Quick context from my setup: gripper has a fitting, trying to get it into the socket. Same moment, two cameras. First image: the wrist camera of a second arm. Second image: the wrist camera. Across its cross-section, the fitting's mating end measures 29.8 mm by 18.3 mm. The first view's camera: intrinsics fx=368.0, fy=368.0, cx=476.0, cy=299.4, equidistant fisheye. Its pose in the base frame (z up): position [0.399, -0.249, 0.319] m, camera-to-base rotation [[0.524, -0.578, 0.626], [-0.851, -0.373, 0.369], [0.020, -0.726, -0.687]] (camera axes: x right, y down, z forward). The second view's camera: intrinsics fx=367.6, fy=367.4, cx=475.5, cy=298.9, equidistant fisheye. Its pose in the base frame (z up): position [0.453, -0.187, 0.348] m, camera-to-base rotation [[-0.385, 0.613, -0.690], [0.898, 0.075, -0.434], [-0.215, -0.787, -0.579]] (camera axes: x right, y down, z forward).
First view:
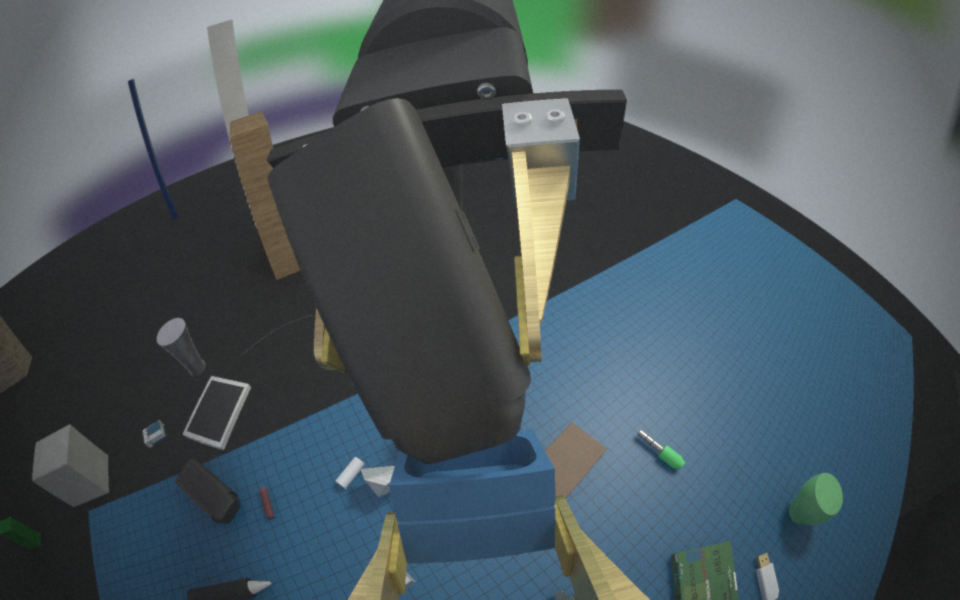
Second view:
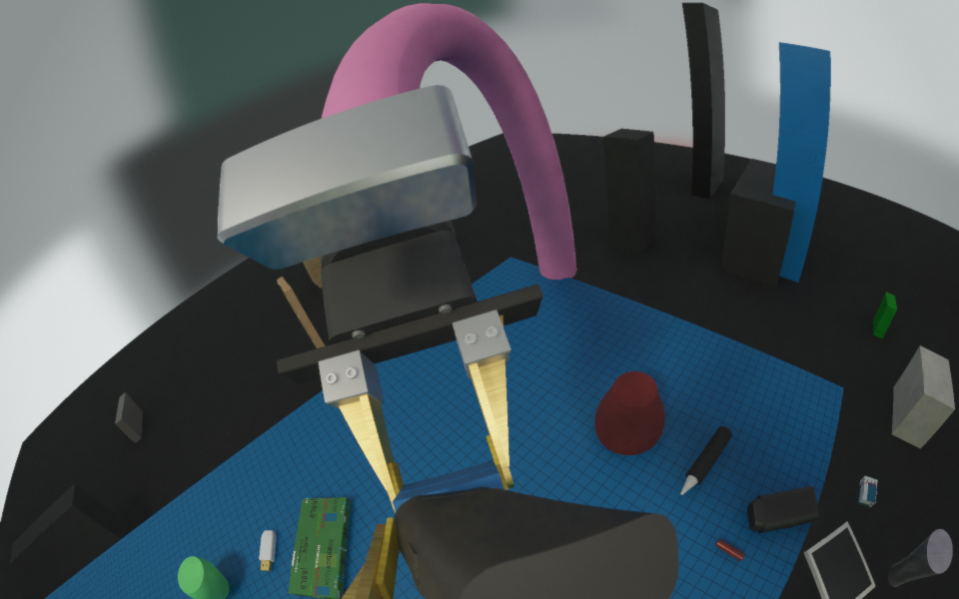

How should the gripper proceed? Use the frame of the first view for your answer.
Swing the fitting's back end 19 degrees right and 3 degrees farther from the camera, pivoting on its tip. Twist it 12 degrees counterclockwise, as seen from its back end. Shift the fitting 1 mm left and 4 mm farther from the camera. Then push it straight in.
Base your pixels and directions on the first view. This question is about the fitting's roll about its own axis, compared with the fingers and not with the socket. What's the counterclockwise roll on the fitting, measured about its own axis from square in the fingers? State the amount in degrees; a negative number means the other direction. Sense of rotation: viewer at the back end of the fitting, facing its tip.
1
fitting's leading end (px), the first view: [470, 437]
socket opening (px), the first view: [469, 455]
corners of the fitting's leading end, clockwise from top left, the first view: [431, 435], [520, 406], [520, 438], [416, 468]
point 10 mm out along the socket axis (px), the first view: [465, 417]
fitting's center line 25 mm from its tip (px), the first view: [421, 336]
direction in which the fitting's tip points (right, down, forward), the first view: [0.40, 0.91, 0.12]
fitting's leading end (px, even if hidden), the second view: [450, 518]
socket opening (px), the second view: [456, 521]
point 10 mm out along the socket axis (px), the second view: [455, 532]
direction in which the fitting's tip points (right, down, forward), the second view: [-0.32, 0.38, 0.87]
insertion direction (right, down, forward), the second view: [-0.03, 0.25, 0.97]
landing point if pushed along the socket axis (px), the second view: [450, 512]
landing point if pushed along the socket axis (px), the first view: [473, 462]
